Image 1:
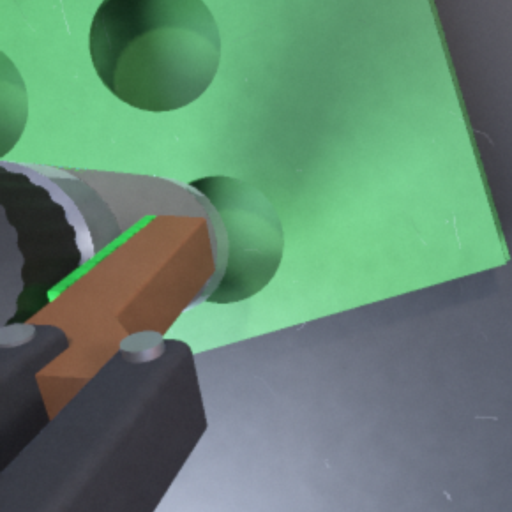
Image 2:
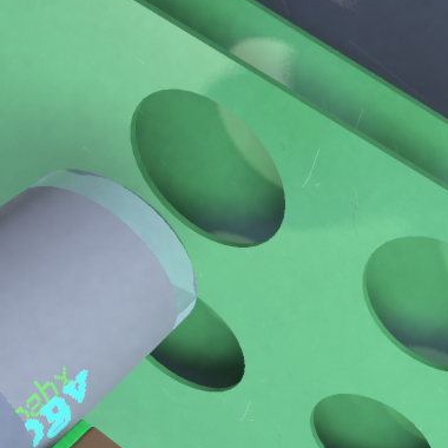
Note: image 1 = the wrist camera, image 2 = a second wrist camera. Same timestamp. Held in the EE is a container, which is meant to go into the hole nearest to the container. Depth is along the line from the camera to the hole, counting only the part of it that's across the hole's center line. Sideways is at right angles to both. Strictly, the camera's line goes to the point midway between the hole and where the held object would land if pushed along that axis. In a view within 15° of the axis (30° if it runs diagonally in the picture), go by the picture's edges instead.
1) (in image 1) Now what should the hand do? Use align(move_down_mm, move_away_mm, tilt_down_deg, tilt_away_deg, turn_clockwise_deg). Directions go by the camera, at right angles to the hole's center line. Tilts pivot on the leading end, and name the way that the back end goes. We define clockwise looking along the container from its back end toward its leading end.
align(-0.4, -0.6, 0, 0, 0)
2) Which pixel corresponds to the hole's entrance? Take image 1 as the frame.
(219,240)
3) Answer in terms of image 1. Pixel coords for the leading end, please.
(164,246)
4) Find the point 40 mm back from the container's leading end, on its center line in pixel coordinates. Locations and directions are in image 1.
(34,255)
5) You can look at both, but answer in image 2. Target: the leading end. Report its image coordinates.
(123,245)
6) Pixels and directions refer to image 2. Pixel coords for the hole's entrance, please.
(207,173)
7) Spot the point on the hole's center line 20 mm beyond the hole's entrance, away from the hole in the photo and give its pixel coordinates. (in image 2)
(140,227)
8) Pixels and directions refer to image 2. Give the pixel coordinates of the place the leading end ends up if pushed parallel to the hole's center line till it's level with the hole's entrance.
(211,174)
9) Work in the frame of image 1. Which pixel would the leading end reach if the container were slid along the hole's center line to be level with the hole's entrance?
(217,241)
